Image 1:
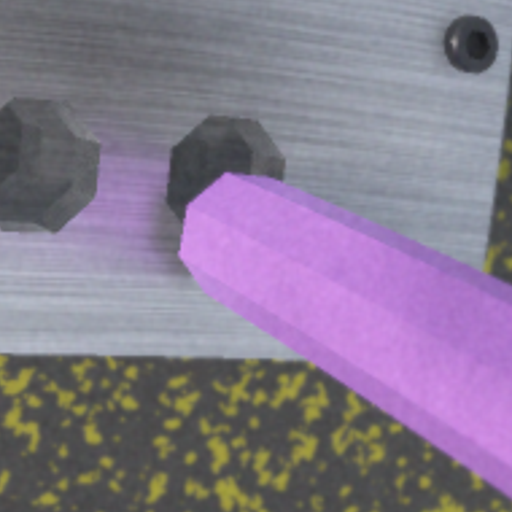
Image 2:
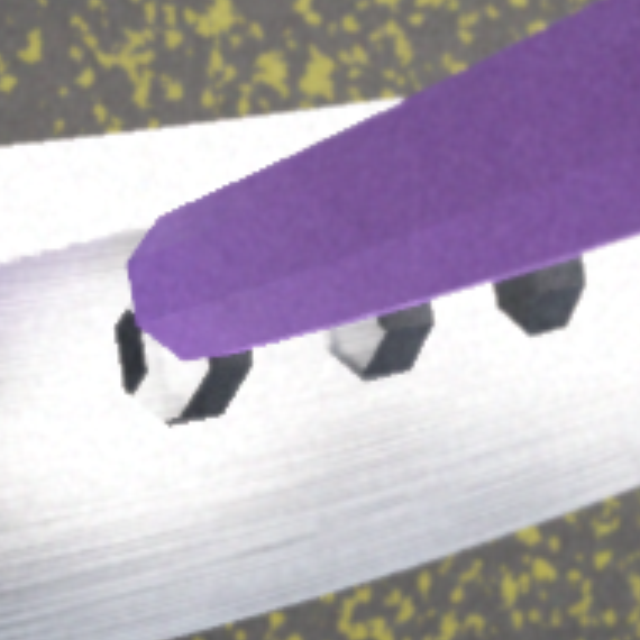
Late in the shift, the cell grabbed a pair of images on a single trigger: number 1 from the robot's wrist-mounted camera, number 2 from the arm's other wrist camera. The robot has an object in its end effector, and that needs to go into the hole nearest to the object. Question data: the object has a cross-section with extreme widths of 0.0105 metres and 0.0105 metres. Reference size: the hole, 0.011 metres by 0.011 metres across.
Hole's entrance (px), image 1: (227,180)
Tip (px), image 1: (238,235)
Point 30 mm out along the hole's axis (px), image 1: (422,240)
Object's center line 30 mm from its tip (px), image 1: (451,352)
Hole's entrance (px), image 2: (185,346)
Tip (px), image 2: (198,284)
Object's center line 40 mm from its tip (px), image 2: (563,147)
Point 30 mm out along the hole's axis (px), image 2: (453,315)
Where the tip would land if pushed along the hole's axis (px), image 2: (175,288)
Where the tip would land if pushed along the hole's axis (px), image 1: (222,229)
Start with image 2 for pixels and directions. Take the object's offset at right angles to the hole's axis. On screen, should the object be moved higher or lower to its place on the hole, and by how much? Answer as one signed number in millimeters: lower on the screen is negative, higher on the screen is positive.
-4.3 mm
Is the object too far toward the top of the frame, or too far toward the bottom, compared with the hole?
Too far toward the top
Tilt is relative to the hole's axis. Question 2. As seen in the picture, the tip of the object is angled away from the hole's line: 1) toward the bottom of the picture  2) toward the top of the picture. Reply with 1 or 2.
1
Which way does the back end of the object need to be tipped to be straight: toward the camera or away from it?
The back end needs to be tipped away from the camera.
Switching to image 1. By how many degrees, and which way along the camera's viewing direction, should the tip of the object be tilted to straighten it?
3.8° away from the camera
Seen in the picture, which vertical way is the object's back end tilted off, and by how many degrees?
Down, 3.8°
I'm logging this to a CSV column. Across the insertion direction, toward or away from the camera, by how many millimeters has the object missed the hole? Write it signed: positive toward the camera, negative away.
-1.0
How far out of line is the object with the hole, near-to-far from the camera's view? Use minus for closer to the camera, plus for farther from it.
+1.0 mm
